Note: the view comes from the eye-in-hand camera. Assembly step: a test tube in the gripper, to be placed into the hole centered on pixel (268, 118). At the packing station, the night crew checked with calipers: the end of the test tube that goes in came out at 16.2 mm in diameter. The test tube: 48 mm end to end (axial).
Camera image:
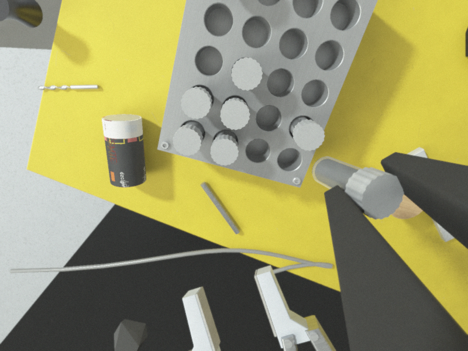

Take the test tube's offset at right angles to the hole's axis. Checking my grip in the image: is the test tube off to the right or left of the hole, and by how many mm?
Right, 25 mm

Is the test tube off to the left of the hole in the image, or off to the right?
It's off to the right.

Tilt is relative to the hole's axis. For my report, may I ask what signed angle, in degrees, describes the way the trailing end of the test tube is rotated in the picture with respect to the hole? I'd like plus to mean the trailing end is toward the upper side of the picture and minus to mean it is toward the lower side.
+6.8°

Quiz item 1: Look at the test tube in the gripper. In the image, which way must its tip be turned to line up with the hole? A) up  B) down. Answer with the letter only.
A

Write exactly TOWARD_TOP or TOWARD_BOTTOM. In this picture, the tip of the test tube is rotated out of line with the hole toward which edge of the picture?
TOWARD_BOTTOM

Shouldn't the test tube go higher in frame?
Yes

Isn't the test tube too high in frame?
No

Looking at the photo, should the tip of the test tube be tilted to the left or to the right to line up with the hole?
To the right.

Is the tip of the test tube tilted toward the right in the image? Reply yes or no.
no

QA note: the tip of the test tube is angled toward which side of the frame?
Left
